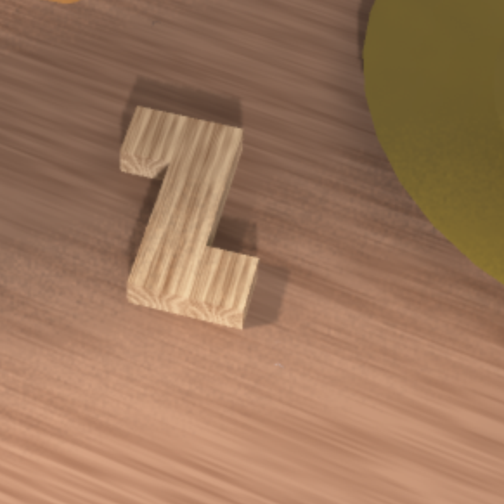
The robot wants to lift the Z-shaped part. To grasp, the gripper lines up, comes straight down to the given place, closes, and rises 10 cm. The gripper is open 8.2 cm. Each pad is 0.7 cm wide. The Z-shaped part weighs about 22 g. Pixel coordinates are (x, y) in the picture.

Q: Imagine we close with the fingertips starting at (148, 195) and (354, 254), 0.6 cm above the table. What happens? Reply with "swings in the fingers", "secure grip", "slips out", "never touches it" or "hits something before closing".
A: secure grip
